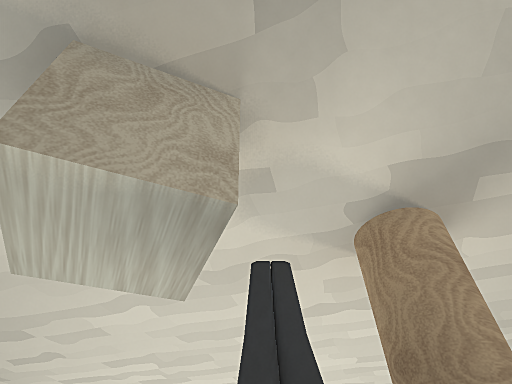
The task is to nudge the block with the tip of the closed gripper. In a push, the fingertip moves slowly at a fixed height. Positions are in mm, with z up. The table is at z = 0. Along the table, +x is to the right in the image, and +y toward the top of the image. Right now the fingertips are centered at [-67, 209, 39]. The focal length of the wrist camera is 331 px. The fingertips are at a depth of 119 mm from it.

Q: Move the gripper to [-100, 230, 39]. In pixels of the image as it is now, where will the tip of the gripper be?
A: [169, 229]

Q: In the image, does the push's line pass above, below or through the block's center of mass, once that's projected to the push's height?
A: Through it

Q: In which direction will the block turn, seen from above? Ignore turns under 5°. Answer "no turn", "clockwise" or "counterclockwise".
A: no turn
